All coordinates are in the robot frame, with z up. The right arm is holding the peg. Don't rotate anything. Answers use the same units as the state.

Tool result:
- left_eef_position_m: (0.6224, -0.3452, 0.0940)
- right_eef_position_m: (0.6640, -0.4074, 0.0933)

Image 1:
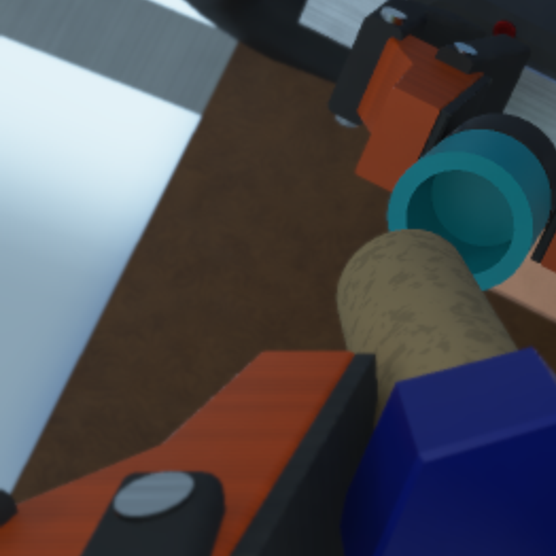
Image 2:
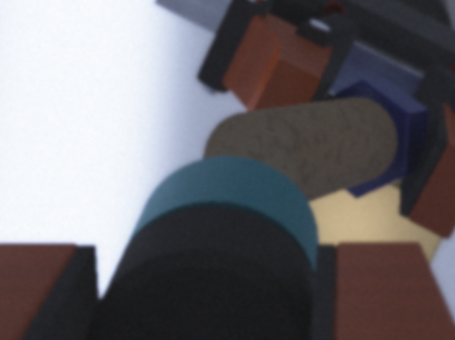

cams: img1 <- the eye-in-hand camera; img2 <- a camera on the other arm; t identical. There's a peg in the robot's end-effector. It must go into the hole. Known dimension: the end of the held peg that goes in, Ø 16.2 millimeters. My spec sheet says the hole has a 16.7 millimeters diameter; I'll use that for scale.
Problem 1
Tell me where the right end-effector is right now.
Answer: (0.6640, -0.4074, 0.0933)
